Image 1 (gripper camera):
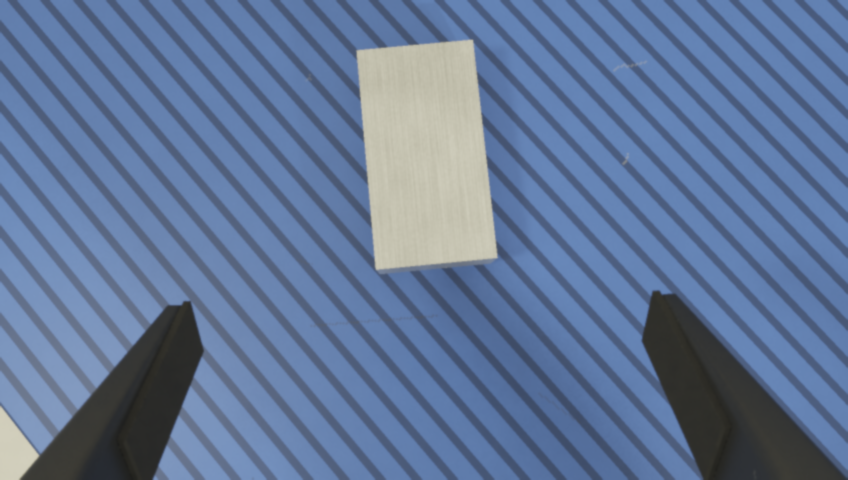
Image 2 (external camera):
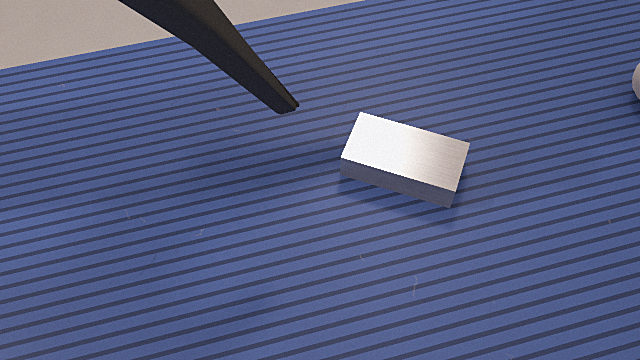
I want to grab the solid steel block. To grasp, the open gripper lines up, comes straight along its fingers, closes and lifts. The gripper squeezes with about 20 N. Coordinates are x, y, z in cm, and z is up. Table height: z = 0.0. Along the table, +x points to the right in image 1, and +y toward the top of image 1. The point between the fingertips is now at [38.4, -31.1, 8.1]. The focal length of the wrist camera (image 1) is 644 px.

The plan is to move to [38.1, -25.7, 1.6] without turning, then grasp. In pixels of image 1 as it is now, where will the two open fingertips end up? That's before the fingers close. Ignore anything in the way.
[267, 151] and [558, 145]

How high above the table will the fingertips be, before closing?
1.6 cm

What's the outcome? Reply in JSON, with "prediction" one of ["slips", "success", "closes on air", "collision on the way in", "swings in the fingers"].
{"prediction": "success"}

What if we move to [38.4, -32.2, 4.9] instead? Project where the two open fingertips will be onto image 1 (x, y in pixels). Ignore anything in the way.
[239, 368] and [605, 360]

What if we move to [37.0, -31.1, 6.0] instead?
[172, 325] and [560, 316]

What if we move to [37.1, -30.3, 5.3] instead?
[186, 292] and [555, 284]
